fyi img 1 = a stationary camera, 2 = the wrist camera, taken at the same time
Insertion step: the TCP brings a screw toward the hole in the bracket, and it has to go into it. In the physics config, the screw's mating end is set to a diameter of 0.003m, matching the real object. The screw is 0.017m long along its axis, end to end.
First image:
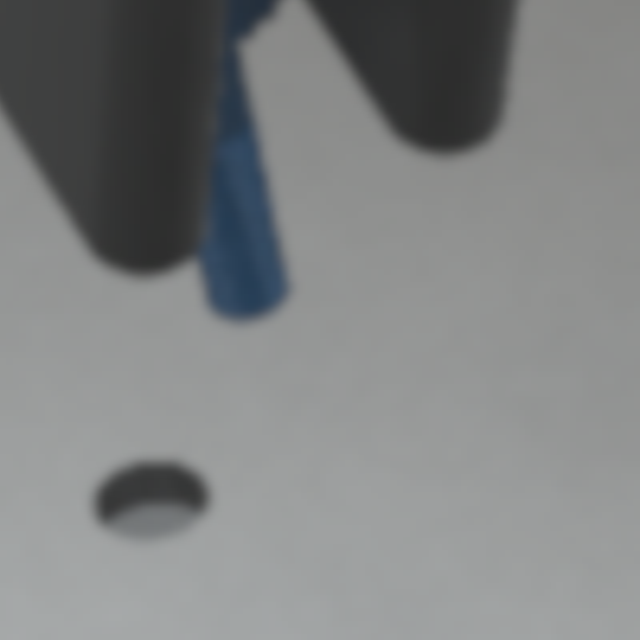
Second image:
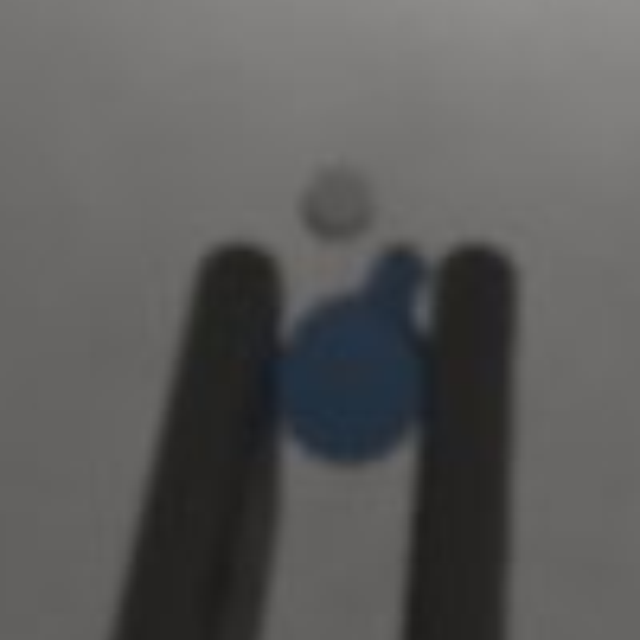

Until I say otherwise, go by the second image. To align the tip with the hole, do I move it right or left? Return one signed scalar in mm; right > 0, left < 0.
-4
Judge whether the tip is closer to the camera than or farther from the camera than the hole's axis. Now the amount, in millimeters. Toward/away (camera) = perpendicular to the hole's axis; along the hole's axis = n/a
0 mm
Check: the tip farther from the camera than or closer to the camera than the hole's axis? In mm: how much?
0 mm
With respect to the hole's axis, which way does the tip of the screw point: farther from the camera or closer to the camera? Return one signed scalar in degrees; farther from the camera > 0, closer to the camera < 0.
-1.1
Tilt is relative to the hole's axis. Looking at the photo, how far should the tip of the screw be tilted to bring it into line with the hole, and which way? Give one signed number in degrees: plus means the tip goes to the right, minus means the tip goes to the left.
-5.0°
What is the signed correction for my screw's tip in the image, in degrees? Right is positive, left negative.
-5.0°
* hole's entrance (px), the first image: [151, 499]
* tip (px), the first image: [248, 294]
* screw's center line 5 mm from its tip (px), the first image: [225, 186]
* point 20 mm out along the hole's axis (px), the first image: [99, 48]
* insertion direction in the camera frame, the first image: [0.06, 0.75, 0.66]
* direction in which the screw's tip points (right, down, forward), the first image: [0.14, 0.72, 0.69]
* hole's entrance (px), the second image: [338, 203]
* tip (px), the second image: [401, 270]
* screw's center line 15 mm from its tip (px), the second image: [354, 376]
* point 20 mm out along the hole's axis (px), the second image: [304, 329]
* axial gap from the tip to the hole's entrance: 8 mm
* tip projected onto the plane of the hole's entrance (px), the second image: [409, 222]
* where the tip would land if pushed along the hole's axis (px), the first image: [266, 474]
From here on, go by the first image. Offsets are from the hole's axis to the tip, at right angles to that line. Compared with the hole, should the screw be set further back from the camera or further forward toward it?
Further forward
